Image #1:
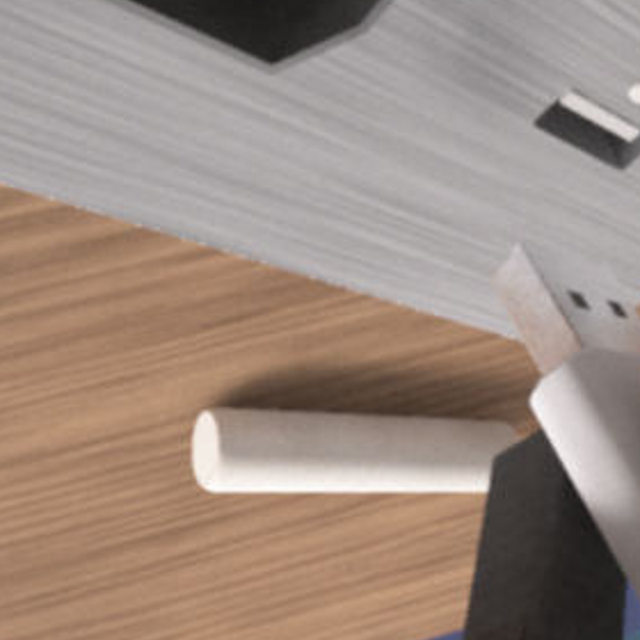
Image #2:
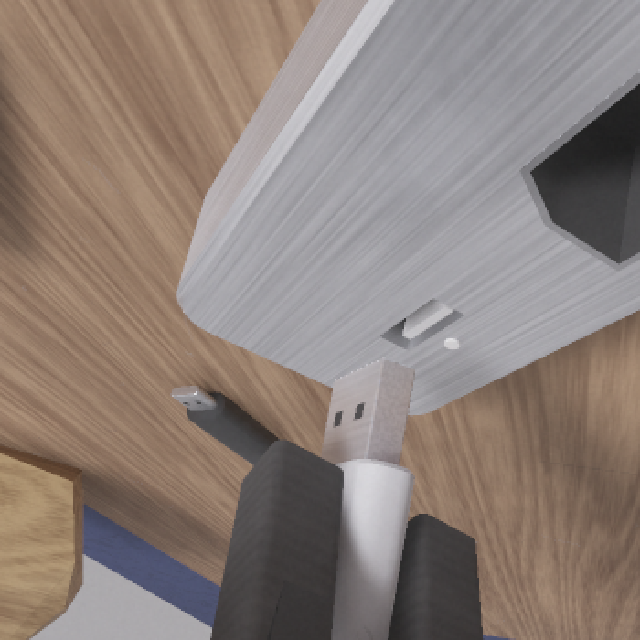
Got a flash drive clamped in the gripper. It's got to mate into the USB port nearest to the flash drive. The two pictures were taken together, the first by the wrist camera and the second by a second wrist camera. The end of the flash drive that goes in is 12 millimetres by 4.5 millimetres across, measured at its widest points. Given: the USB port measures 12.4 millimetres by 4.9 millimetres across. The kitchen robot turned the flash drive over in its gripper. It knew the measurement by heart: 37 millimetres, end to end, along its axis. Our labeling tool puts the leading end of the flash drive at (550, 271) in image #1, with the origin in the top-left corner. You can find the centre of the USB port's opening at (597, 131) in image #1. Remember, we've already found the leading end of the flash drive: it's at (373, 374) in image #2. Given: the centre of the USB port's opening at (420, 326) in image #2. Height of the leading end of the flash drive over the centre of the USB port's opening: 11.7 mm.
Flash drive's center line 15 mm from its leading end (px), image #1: (633, 411)
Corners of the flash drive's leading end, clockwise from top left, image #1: (520, 240), (609, 265), (576, 299), (486, 278)
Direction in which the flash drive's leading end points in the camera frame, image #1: [-0.45, -0.81, 0.38]
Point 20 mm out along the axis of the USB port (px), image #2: (391, 466)
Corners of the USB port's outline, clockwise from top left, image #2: (379, 336), (433, 298), (465, 315), (409, 351)
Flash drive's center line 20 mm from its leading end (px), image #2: (344, 539)
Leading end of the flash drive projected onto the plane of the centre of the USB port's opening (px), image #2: (392, 288)
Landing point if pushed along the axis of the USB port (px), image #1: (511, 168)
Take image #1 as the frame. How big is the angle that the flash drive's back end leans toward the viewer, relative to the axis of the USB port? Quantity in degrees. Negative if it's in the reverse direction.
-3
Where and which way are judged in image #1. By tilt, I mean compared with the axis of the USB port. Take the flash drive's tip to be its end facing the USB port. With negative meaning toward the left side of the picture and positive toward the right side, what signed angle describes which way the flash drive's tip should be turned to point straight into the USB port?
+9°
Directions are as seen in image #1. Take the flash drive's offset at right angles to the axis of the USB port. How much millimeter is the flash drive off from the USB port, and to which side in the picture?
8.3 mm to the left
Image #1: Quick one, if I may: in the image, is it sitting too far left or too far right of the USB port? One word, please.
left
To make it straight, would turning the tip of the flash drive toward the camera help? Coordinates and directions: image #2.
No
